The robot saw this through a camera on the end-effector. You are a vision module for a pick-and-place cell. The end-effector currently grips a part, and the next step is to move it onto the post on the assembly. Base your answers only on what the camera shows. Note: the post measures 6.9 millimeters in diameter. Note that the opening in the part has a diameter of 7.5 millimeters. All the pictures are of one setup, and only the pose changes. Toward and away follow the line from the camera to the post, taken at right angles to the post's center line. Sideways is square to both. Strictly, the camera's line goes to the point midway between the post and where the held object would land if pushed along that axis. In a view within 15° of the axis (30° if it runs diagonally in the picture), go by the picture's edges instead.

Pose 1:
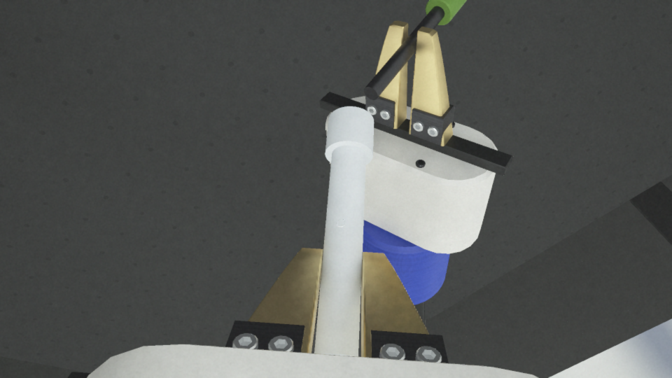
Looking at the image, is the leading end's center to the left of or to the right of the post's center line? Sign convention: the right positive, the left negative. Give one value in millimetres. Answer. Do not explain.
+1.0

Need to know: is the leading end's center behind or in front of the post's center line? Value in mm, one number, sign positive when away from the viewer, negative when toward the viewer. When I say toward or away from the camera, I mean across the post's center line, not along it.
-7.1

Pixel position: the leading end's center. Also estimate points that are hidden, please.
(351, 121)

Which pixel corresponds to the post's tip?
(370, 93)

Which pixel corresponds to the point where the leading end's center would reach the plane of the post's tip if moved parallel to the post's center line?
(379, 86)

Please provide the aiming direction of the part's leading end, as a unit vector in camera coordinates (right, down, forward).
[0.07, -0.86, 0.50]

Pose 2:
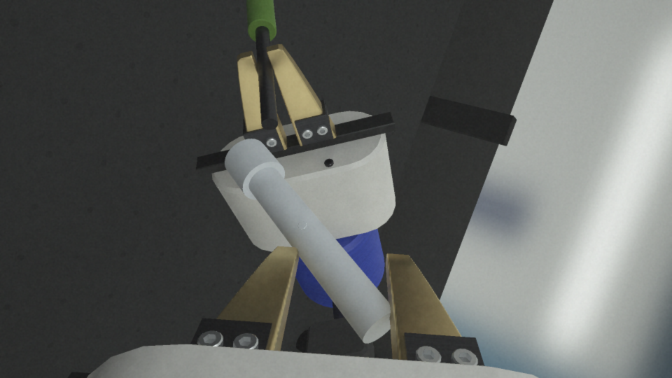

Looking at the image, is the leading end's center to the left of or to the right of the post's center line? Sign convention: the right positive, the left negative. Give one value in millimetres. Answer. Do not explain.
-10.5

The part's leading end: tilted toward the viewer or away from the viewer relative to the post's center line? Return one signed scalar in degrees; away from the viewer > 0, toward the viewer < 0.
+12

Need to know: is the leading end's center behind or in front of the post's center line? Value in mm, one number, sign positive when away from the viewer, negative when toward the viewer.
+1.6

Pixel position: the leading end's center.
(245, 157)

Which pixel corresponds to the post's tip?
(269, 124)

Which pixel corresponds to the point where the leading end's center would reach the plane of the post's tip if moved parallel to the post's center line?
(244, 127)

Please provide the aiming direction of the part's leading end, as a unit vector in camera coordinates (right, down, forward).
[-0.56, -0.60, 0.58]

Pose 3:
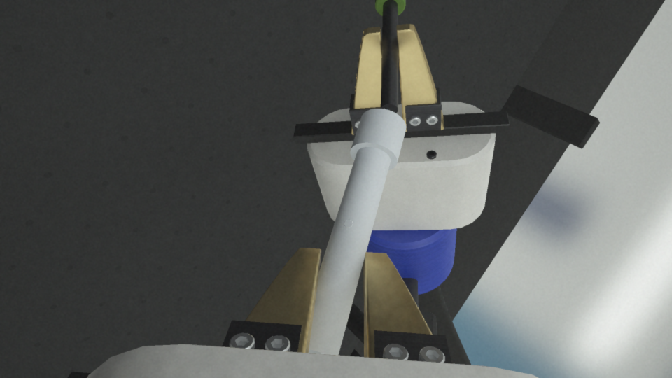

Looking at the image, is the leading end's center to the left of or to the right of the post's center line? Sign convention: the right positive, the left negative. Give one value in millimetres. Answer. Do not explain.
-2.1

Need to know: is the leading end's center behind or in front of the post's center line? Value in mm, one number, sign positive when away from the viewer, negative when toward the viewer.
-2.4

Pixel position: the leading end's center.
(383, 123)

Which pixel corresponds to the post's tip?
(389, 109)

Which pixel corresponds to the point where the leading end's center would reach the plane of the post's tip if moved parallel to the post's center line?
(383, 105)

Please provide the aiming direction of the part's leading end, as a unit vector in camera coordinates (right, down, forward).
[0.28, -0.84, 0.47]

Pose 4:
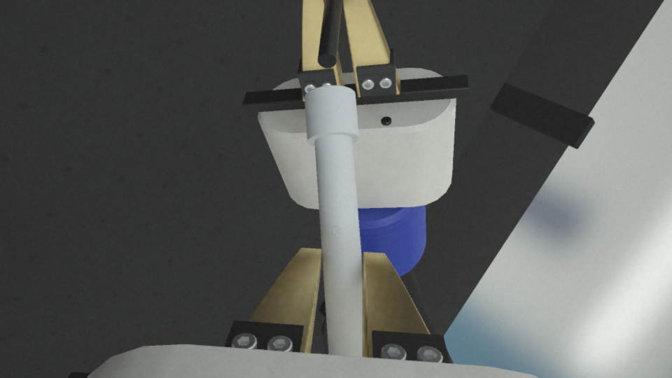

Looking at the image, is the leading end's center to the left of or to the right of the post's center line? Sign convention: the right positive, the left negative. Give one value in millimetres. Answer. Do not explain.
+2.3

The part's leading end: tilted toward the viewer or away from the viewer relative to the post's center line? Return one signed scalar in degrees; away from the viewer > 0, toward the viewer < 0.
-20

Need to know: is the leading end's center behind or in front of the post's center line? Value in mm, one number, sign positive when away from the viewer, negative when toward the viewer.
+0.8

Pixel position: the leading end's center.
(329, 95)

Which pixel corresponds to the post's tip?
(327, 60)

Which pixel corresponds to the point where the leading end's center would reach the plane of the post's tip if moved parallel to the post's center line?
(333, 63)

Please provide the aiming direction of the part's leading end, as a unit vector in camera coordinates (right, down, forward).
[-0.07, -0.98, 0.18]

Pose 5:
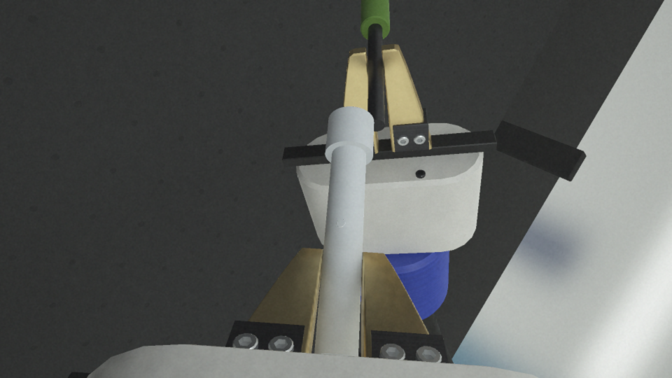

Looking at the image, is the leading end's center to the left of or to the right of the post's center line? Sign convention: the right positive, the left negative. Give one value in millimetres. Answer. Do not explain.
-9.8

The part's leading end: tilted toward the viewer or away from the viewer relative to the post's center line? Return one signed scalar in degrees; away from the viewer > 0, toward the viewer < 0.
-4

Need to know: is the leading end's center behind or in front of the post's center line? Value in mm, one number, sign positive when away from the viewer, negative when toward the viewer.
-5.0

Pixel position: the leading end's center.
(351, 121)

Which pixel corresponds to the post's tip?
(376, 125)

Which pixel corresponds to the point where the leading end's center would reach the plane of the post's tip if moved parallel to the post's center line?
(351, 116)

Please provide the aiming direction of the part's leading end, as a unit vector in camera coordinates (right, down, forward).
[0.07, -0.86, 0.50]

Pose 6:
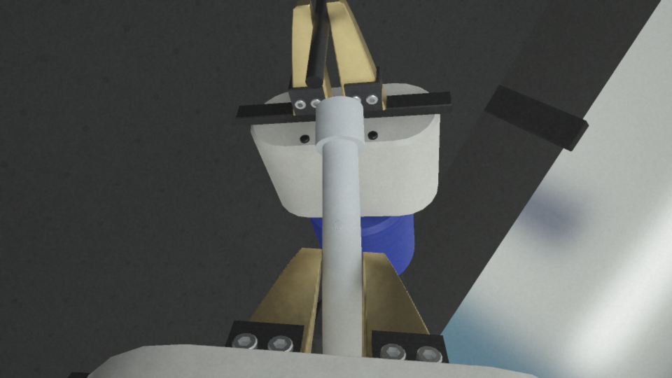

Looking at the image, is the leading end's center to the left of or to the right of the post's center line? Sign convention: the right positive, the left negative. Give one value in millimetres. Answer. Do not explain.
+10.4

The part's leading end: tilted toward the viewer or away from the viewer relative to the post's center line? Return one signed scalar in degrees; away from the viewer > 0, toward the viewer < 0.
-8

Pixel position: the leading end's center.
(339, 109)

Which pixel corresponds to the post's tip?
(314, 82)

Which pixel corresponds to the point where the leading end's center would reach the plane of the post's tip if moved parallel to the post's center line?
(341, 85)

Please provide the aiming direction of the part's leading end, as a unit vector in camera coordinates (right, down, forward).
[-0.01, -0.93, 0.38]

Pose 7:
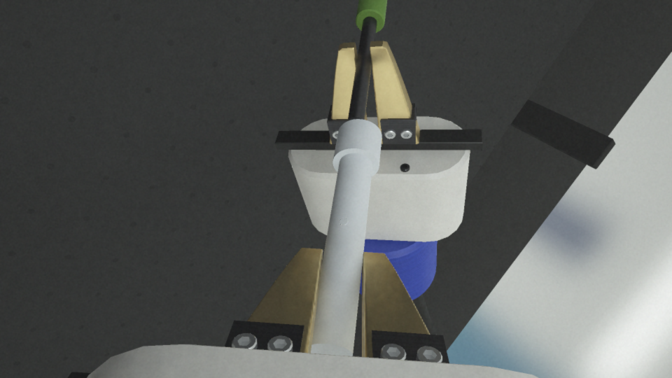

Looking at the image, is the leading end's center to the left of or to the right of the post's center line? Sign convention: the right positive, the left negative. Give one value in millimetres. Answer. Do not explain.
+2.4

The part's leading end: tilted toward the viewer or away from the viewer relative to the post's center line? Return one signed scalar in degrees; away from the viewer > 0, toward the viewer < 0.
+8

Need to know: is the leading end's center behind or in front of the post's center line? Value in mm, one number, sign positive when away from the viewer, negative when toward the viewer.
-0.9

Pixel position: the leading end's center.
(359, 135)

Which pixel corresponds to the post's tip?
(355, 122)

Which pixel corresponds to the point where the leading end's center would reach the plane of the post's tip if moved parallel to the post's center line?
(361, 122)

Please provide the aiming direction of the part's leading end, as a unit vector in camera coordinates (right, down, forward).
[0.13, -0.77, 0.62]

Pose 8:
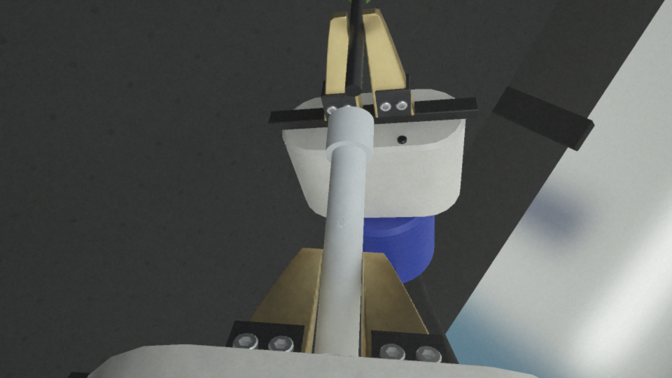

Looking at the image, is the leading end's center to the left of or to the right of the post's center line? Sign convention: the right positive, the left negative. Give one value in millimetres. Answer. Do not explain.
0.0

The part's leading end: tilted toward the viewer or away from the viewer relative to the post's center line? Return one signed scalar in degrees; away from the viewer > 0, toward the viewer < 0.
0

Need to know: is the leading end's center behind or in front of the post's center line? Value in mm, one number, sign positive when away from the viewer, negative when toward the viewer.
0.0

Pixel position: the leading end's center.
(351, 121)

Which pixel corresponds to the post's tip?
(353, 90)

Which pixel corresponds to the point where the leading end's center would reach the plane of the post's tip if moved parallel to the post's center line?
(353, 90)

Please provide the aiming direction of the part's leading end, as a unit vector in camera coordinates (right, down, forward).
[0.07, -0.86, 0.50]
